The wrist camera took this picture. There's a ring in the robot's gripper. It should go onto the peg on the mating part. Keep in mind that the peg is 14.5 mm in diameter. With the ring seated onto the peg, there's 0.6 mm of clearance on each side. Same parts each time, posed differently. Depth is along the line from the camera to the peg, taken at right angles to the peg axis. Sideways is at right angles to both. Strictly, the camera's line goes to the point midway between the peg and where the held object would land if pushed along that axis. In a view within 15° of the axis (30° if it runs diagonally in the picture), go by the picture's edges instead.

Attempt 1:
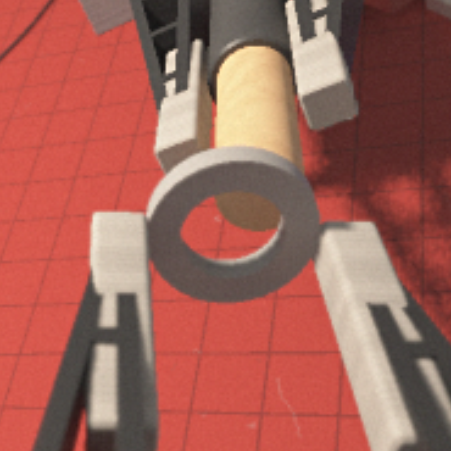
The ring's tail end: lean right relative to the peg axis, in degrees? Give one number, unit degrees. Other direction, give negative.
6
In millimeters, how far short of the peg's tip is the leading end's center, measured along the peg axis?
8.3 mm

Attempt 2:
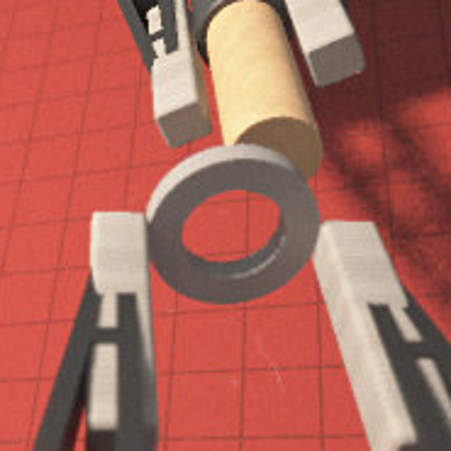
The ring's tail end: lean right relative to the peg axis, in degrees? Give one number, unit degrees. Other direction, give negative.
5
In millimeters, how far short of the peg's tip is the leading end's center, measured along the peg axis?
7.7 mm

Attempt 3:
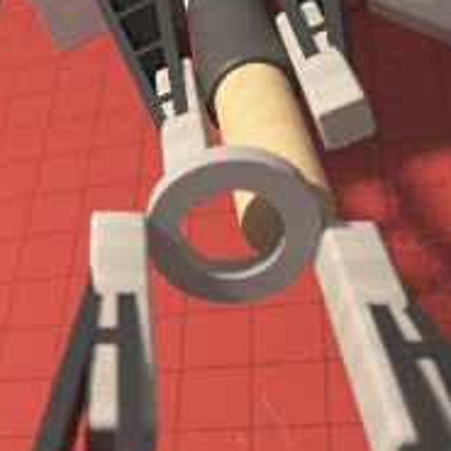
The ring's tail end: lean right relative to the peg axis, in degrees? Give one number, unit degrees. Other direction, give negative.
-4
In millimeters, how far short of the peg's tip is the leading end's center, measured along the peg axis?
1.2 mm

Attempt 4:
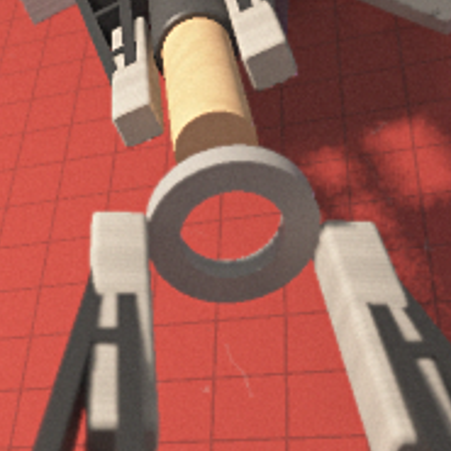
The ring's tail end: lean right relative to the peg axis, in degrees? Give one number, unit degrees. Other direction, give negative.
0
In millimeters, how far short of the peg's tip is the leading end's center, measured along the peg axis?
22.2 mm

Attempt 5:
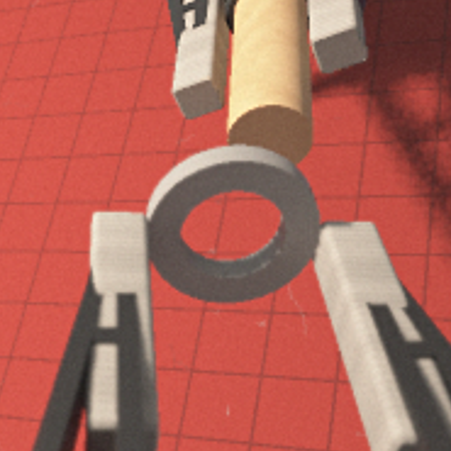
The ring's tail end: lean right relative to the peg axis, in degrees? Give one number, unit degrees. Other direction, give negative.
8
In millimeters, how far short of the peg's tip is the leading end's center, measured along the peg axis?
23.5 mm

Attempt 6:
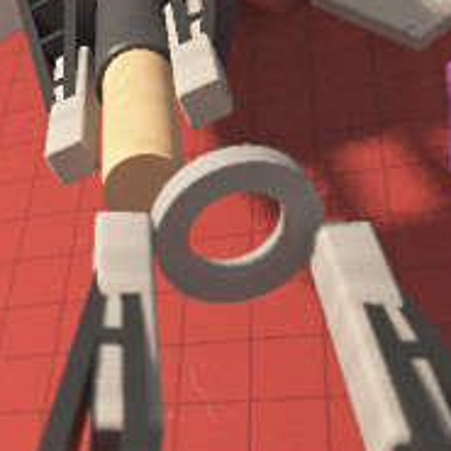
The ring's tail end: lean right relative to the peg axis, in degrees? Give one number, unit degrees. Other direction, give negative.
8
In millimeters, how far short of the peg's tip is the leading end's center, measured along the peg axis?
12.4 mm

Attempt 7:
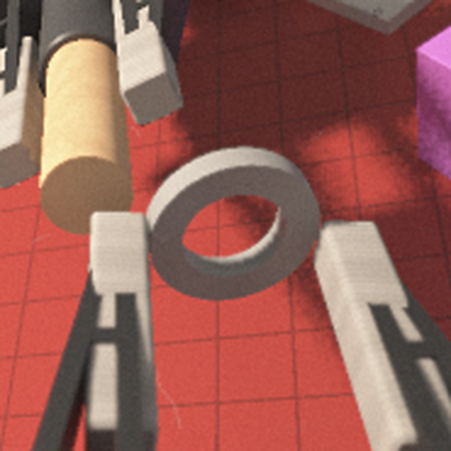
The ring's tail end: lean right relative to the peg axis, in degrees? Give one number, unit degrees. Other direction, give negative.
5
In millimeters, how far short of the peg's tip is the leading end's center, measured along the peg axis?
1.6 mm

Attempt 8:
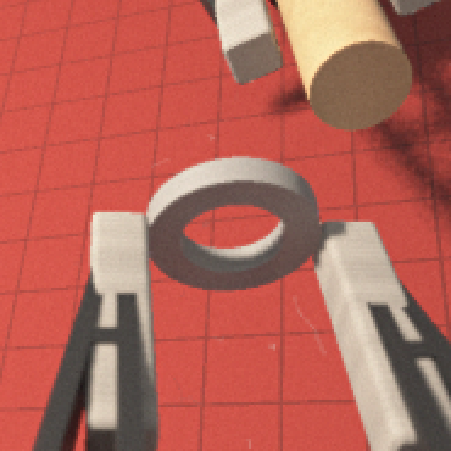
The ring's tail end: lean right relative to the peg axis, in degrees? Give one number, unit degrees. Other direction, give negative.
-4
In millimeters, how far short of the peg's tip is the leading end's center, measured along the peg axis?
8.8 mm
